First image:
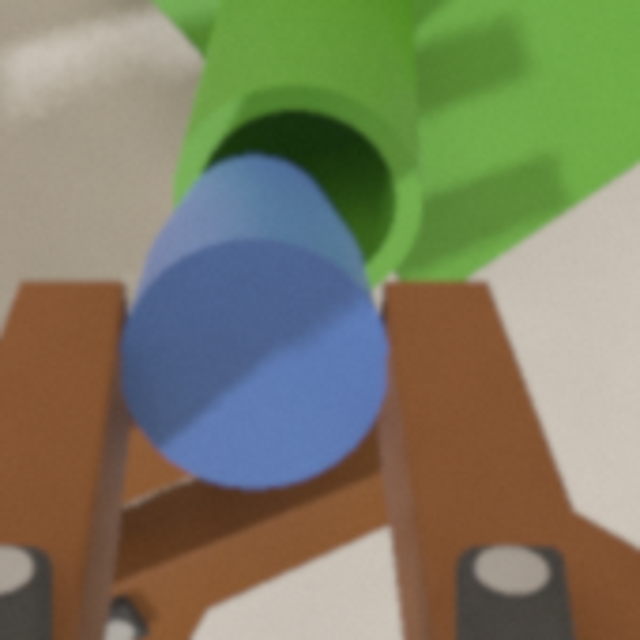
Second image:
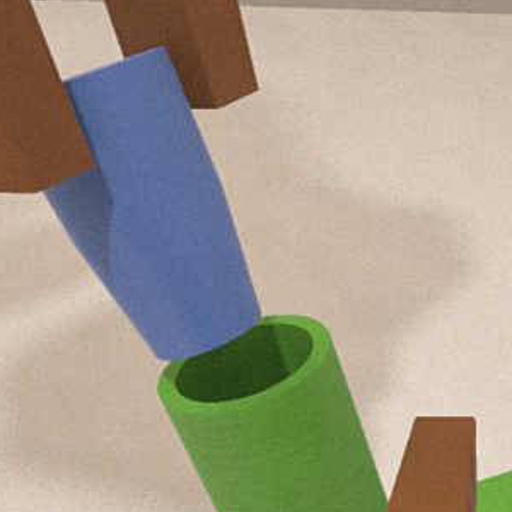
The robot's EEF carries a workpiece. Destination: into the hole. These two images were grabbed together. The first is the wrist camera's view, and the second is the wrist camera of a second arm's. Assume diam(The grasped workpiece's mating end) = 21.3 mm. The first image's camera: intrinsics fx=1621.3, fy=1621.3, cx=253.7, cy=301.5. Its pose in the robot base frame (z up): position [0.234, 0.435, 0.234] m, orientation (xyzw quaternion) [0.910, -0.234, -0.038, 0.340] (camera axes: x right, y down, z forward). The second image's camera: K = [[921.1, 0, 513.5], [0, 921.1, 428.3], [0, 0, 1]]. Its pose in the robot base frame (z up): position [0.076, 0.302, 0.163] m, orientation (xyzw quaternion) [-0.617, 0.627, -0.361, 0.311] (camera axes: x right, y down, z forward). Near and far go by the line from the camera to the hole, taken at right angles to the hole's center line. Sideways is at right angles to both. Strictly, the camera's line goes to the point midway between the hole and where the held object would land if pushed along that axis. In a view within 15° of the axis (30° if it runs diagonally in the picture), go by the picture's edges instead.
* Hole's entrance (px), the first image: (296, 202)
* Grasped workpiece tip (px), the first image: (254, 231)
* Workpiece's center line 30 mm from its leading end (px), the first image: (254, 335)
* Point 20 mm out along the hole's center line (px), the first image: (287, 289)
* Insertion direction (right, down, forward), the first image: [0.07, -0.49, 0.87]
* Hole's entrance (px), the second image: (244, 360)
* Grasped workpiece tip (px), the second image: (208, 332)
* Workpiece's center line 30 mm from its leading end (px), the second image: (107, 130)
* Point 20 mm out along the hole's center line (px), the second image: (195, 243)
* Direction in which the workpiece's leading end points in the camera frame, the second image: [0.29, 0.83, 0.47]
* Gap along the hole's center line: 7.7 mm
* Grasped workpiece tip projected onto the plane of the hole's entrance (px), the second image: (227, 375)
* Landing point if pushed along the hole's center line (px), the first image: (258, 200)
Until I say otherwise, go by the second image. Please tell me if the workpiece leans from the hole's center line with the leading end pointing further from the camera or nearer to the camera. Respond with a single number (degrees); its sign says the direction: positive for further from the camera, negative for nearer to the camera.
-9
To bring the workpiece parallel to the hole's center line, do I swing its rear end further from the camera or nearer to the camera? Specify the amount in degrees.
Nearer, 9°
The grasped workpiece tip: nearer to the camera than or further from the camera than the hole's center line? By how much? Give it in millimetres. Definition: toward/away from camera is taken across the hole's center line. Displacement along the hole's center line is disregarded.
Nearer, 2.6 mm
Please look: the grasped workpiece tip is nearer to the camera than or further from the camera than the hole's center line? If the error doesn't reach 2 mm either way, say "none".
Nearer
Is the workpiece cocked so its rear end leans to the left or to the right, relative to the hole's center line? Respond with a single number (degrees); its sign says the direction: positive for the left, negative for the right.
+3
